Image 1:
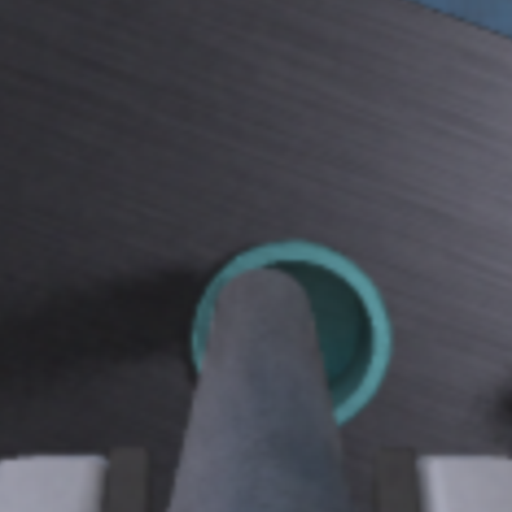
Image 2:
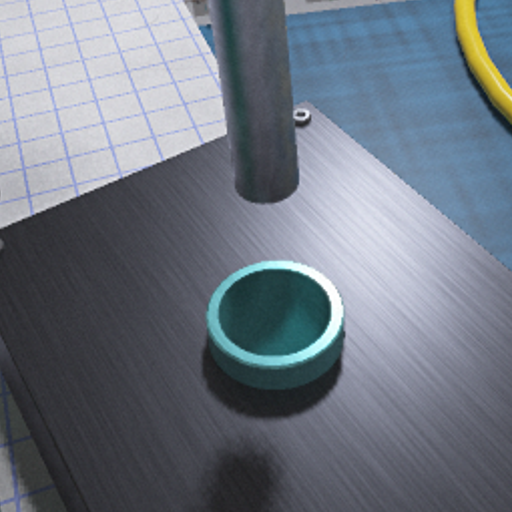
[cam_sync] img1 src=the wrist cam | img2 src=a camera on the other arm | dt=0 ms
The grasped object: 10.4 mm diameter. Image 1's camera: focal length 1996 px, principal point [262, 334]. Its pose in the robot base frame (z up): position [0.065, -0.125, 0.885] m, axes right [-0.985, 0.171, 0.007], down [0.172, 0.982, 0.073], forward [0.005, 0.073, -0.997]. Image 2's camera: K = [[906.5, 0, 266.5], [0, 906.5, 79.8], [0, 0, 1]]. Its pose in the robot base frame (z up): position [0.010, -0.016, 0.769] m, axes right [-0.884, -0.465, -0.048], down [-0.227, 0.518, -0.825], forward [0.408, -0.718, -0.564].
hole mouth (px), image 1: [292, 341]
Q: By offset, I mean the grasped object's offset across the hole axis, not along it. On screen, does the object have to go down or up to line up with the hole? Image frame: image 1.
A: Down
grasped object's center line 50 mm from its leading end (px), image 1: [262, 385]
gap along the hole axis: 23.5 mm
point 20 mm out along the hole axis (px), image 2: [269, 222]
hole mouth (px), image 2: [275, 310]
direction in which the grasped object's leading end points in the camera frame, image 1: [0.00, -0.12, 0.99]
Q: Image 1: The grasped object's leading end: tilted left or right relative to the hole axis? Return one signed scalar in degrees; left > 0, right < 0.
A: 0
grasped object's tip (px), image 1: [262, 316]
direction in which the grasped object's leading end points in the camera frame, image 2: [0.08, 0.80, 0.59]
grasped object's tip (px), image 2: [266, 181]
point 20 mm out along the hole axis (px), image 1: [296, 355]
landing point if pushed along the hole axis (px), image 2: [273, 284]
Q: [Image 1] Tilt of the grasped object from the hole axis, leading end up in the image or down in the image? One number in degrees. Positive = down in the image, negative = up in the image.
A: -3
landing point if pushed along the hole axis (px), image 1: [261, 303]
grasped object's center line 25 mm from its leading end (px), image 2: [252, 52]
